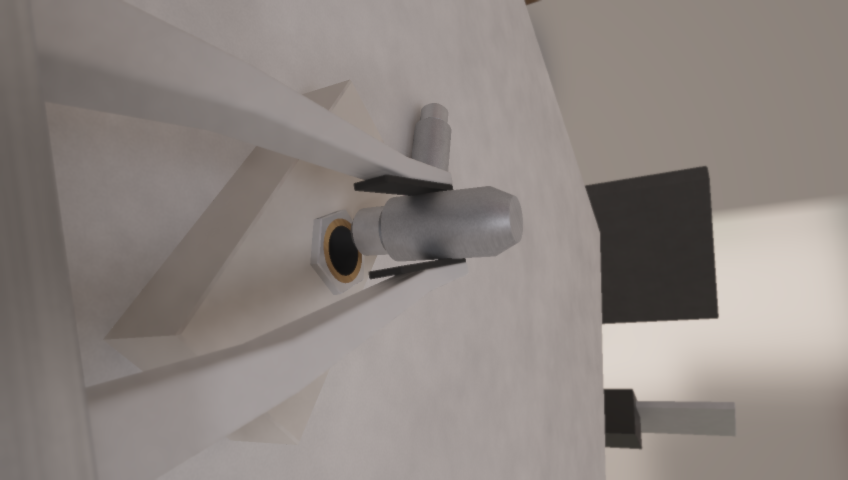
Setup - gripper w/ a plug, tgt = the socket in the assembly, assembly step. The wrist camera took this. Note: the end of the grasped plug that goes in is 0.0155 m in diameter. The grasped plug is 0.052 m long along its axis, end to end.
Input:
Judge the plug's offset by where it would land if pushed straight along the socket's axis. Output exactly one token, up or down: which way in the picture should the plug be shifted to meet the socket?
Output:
down

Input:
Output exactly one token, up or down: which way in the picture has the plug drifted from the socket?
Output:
up

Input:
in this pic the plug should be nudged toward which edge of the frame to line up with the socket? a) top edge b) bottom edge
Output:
b

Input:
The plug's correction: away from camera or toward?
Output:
Toward the camera.

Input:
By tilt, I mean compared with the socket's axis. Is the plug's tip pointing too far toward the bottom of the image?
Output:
No
